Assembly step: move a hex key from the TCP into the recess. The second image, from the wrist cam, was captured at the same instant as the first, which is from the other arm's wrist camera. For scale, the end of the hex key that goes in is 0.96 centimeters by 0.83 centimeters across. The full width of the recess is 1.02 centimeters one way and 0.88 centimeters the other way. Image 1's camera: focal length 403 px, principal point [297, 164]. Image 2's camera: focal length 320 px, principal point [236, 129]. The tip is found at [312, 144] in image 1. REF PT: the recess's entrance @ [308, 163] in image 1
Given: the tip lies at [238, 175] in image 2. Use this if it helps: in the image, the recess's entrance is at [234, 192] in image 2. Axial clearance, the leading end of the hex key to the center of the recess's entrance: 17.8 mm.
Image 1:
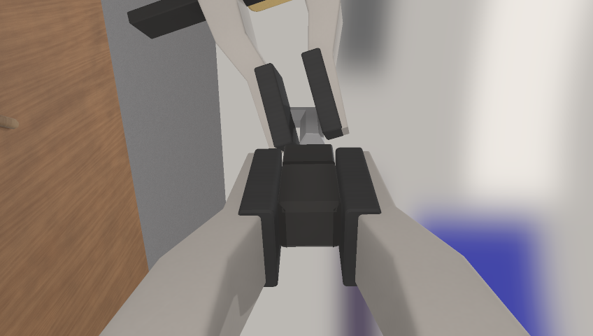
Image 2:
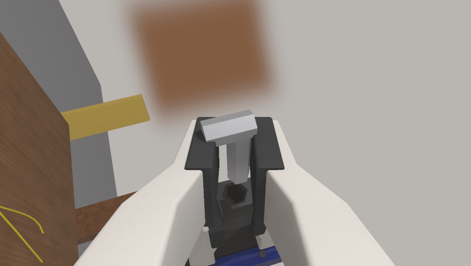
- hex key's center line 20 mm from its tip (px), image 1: [311, 127]
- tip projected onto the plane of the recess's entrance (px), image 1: [312, 165]
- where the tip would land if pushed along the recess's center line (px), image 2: [237, 190]
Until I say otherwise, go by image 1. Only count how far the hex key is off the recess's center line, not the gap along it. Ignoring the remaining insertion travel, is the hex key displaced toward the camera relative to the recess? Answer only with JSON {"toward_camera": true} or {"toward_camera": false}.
{"toward_camera": false}
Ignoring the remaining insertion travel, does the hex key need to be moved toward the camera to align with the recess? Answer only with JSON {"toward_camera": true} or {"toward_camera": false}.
{"toward_camera": true}
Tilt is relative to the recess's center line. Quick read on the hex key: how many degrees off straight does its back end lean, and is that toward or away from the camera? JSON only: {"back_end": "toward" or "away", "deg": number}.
{"back_end": "away", "deg": 3}
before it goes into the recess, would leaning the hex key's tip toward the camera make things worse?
yes
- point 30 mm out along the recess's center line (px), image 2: [236, 164]
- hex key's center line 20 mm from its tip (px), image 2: [239, 150]
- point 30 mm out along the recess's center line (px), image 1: [308, 130]
